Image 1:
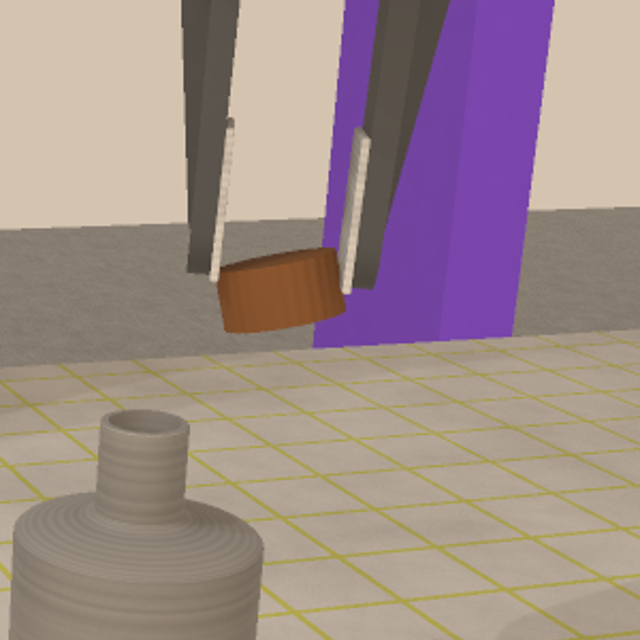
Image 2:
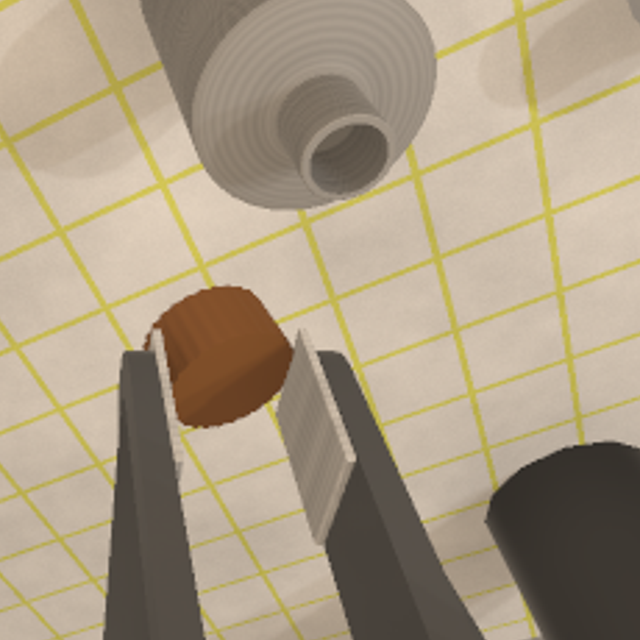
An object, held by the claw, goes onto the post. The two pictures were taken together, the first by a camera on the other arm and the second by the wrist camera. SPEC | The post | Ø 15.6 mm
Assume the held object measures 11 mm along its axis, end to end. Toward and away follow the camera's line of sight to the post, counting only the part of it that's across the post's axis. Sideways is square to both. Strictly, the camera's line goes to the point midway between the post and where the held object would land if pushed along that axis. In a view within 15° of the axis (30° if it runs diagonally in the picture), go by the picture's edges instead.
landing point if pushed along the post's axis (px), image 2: (188, 287)
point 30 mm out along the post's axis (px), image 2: (417, 262)
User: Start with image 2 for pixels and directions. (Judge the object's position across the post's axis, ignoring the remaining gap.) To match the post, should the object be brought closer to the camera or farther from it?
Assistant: Closer
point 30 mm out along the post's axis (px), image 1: (155, 253)
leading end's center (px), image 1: (285, 320)
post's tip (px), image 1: (144, 421)
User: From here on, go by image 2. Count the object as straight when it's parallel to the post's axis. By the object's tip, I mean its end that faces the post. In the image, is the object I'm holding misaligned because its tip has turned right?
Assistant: No
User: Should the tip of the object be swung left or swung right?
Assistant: It should be swung right.
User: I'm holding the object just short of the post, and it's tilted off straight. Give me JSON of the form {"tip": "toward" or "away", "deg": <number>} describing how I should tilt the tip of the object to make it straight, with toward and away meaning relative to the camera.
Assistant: {"tip": "away", "deg": 12}
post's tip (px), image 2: (349, 159)
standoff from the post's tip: 14 mm
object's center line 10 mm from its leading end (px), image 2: (228, 376)
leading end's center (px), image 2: (203, 335)
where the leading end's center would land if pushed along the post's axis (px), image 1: (278, 392)
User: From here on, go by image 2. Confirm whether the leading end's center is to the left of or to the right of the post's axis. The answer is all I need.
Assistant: left
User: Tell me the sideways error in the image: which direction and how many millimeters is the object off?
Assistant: Left, 33 mm
